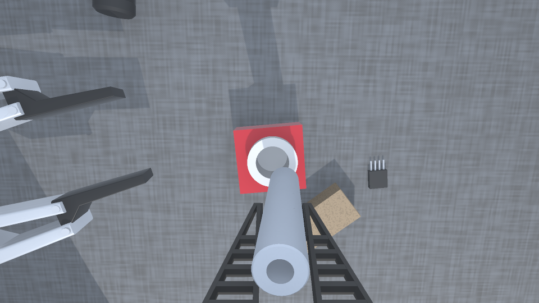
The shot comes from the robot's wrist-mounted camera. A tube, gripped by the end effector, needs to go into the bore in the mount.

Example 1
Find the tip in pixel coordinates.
[284, 180]
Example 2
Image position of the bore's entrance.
[272, 162]
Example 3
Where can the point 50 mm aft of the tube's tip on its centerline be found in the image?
[283, 209]
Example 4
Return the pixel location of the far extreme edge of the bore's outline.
[274, 178]
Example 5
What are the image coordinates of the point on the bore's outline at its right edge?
[289, 160]
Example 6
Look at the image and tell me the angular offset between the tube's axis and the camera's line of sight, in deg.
18°
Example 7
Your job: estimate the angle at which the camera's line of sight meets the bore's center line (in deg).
14°
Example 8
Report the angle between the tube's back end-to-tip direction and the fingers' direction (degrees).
30°
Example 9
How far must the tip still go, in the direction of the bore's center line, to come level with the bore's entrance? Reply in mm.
Unclear when looking along the axis: probably 0 to 21 mm. A look from the side would settle it.
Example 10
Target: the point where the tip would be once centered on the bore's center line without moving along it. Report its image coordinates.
[272, 165]
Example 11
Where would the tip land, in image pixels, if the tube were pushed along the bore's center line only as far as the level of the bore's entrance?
[283, 177]
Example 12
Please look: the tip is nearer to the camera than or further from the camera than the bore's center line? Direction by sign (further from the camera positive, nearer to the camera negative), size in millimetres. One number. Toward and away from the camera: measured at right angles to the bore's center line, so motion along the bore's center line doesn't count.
12.4
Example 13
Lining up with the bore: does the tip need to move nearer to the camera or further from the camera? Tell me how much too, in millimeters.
Nearer, 12.4 mm
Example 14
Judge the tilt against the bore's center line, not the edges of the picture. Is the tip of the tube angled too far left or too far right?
Too far right
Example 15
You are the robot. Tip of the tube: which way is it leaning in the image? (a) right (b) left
a
